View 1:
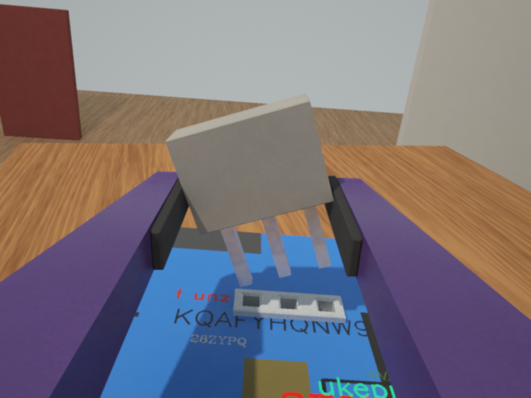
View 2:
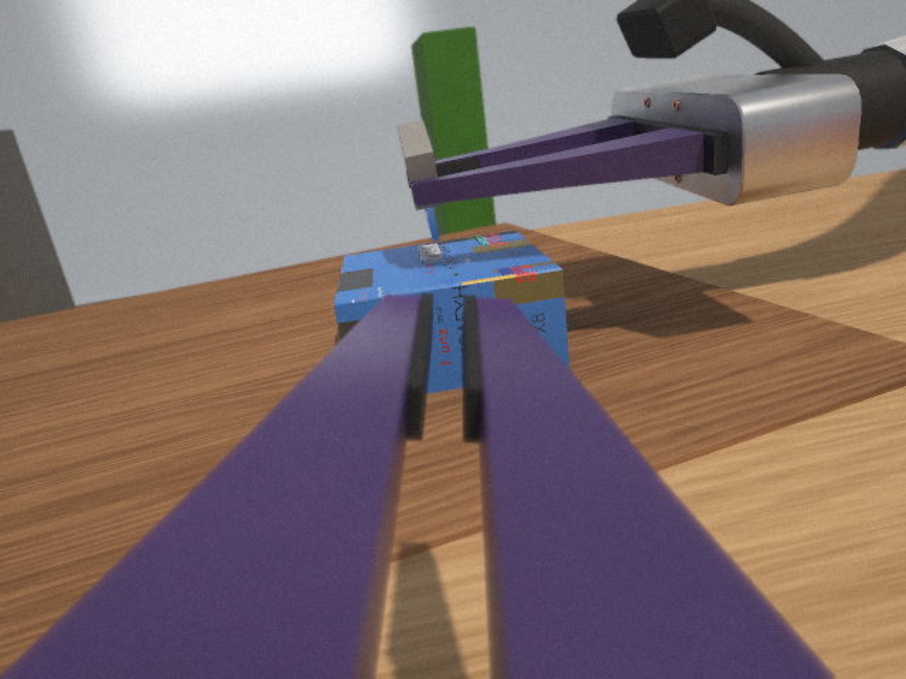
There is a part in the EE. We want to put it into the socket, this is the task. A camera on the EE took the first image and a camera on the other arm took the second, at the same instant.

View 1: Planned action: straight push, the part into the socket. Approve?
Not yet. Swing the part's top 21 degrees right, pivoting on its leading end. Move the part 2.4 mm right and 3.2 mm to the far side. Then push it straight in.

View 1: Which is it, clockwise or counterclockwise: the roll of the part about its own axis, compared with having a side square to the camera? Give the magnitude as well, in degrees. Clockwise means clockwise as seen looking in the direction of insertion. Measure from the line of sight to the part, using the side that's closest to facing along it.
Clockwise, 7 degrees
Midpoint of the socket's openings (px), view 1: (289, 302)
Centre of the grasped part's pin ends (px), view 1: (285, 273)
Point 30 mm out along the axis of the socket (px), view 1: (300, 218)
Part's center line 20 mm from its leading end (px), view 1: (267, 213)
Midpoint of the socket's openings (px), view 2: (430, 251)
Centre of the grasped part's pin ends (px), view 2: (432, 226)
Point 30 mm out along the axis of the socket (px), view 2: (421, 193)
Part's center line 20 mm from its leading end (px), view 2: (425, 192)
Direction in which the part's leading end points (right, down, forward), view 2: [0.16, 0.74, 0.66]
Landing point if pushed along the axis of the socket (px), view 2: (435, 251)
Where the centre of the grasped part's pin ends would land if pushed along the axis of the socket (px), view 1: (280, 307)
